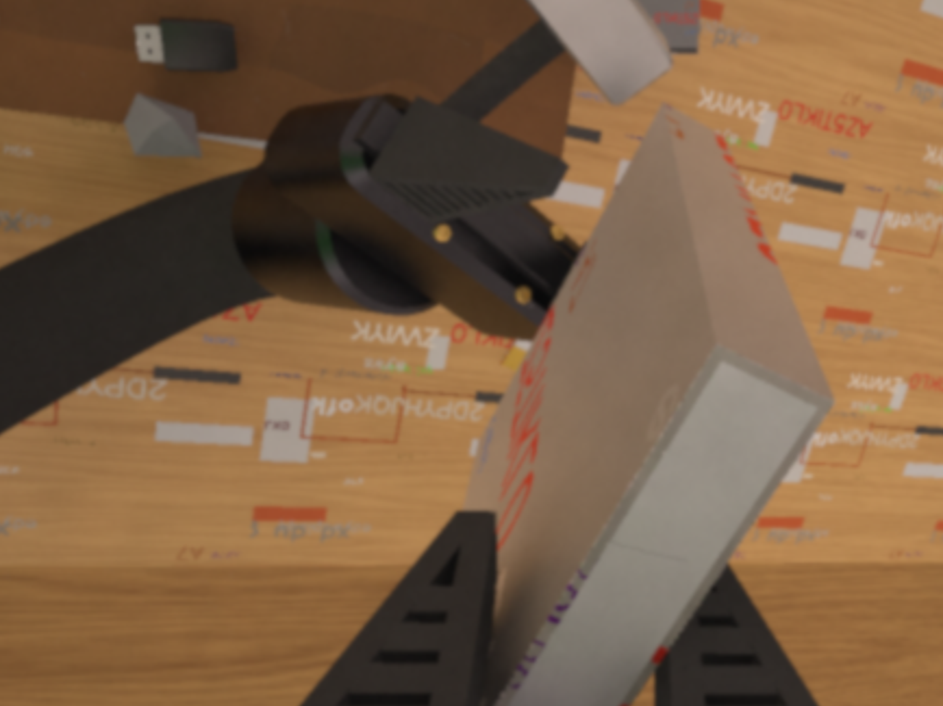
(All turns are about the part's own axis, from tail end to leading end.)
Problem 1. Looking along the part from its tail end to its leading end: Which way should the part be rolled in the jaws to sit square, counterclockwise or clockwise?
counterclockwise
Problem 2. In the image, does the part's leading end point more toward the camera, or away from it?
away
